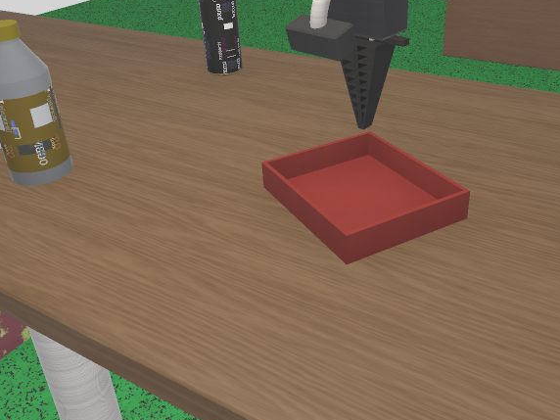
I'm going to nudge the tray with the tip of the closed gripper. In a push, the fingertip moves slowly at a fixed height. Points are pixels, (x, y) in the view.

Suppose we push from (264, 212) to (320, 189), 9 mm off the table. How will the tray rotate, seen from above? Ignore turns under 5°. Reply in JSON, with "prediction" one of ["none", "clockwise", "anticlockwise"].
{"prediction": "clockwise"}
